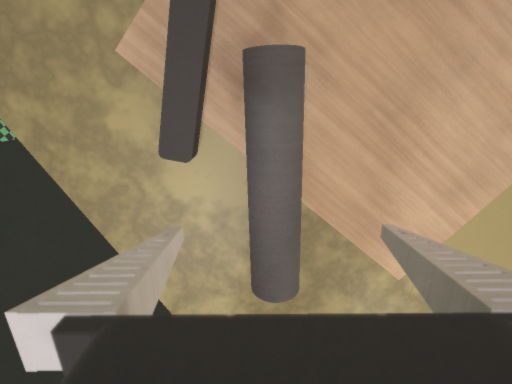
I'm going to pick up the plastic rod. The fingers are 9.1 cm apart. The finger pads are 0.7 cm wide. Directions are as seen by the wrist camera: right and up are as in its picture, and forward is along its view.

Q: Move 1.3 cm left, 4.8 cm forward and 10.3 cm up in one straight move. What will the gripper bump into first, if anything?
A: Nothing

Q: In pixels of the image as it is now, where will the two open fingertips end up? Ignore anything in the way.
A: (182, 58) and (327, 56)

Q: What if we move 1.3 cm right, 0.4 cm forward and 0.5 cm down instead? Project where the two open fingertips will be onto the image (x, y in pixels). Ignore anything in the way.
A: (212, 242) and (405, 240)

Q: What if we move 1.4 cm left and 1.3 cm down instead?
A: (153, 261) and (351, 259)
